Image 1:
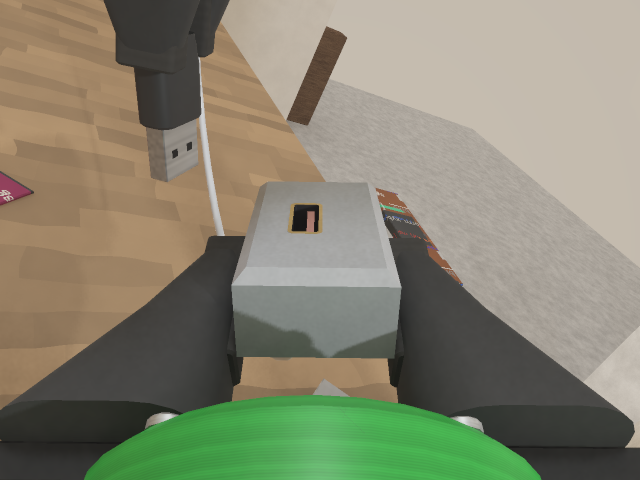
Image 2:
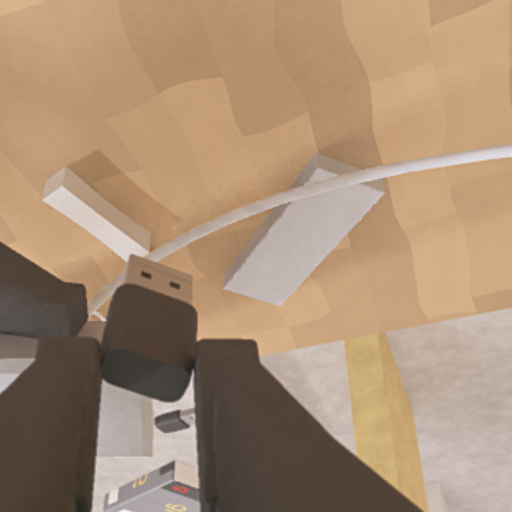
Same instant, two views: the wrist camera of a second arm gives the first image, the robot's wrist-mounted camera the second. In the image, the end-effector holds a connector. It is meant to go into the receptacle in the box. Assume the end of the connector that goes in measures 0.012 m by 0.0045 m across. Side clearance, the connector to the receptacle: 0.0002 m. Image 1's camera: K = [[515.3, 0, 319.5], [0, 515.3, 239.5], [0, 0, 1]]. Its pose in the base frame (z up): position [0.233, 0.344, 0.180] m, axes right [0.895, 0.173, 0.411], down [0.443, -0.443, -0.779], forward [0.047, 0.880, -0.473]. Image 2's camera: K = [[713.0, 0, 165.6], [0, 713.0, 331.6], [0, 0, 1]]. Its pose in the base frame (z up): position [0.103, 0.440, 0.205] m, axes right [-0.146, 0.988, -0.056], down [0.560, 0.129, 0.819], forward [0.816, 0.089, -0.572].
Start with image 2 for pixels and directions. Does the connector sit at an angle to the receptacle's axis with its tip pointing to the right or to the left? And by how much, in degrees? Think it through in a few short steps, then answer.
Tip at (157, 274)
20 mm back along its center line: (150, 338)
If it were straight, that would be at (157, 332)
The difference has a component of 6.4 px to the left
At about 6.39 px/mm, that's 6.4 / 6.39 = 1.0 mm
Its rear end leans asin(1.0 / 20) = 3° that way, so its tip points to the right
Final answer: 3 degrees right
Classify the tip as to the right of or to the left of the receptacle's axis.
Right
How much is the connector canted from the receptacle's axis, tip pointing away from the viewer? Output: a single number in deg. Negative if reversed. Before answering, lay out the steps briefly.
Tip at (157, 274)
20 mm back along its center line: (150, 338)
If it were straight, that would be at (157, 332)
The difference has a component of 7.7 px away from the viewer
At about 5.47 px/mm, that's 7.7 / 5.47 = 1.4 mm
Its rear end leans asin(1.4 / 20) = 4° that way, so its tip points toward the viewer
Final answer: -4
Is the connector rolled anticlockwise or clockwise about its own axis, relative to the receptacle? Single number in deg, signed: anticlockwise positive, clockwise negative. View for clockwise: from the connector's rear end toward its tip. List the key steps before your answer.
Across its tip, its midline runs from (126, 262) to (188, 285)
Matched to the receptacle, that would run from (124, 273) to (191, 274)
So it's rolled about 22° clockwise
Final answer: -22
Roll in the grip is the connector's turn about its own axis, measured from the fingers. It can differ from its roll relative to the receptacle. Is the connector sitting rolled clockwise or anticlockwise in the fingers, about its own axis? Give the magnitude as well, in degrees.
20 degrees clockwise
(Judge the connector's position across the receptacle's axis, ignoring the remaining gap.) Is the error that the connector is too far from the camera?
No
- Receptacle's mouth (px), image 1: (305, 217)
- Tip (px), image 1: (175, 171)
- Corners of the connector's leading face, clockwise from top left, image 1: (150, 178), (182, 161), (199, 165), (167, 183)
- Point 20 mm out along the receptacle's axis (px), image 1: (306, 110)
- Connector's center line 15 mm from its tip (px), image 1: (170, 106)
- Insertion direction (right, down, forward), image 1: [-0.01, 0.89, 0.45]
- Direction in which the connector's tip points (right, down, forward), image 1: [-0.07, 0.86, 0.51]
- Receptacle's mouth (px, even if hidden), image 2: (46, 408)
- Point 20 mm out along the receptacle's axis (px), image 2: (31, 477)
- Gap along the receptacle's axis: 0.5 mm
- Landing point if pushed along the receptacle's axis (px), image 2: (157, 272)
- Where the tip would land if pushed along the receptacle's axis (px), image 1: (175, 173)
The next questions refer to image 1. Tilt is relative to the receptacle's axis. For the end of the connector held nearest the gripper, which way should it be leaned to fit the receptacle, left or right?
left
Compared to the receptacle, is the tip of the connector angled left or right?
Left.
